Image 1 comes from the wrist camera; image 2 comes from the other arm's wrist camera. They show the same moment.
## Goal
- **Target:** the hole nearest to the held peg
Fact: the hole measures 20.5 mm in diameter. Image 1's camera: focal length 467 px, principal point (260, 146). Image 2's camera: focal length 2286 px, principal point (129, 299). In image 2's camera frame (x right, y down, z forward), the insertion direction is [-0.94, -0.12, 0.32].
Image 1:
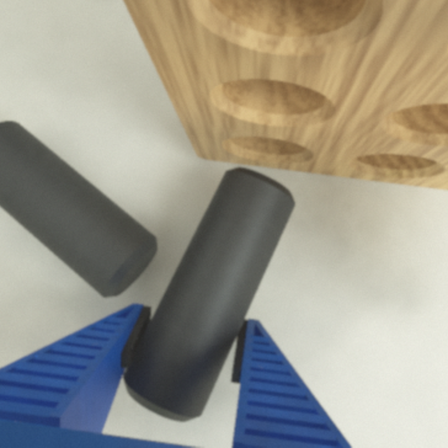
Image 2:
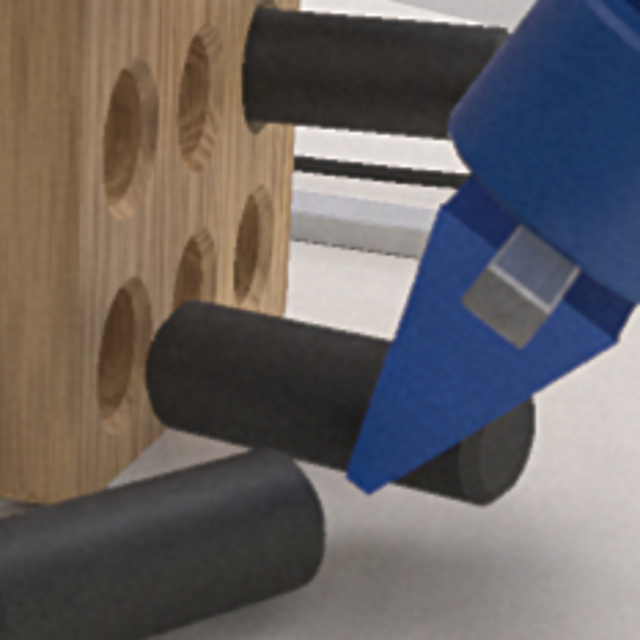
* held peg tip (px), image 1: (263, 181)
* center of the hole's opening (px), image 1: (267, 151)
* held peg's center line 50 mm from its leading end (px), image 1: (172, 373)
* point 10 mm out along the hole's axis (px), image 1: (262, 188)
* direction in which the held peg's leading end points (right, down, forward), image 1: [0.42, -0.87, 0.27]
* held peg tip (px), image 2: (176, 362)
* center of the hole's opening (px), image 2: (125, 355)
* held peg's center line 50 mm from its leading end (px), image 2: (466, 428)
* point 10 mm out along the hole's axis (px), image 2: (187, 363)
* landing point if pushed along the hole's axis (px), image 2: (125, 355)
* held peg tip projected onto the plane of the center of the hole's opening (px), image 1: (267, 151)
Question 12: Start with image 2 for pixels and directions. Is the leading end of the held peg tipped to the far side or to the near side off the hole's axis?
far side
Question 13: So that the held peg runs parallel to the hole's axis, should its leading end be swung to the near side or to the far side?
near side
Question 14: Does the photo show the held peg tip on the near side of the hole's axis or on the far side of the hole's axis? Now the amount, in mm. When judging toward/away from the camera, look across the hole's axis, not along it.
0 mm
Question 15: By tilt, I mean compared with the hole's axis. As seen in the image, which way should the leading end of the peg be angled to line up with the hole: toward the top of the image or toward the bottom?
bottom
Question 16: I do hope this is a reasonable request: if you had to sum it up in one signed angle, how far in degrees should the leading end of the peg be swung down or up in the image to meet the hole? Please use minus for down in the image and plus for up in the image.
-4°
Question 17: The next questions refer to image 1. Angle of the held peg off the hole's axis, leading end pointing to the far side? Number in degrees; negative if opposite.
1
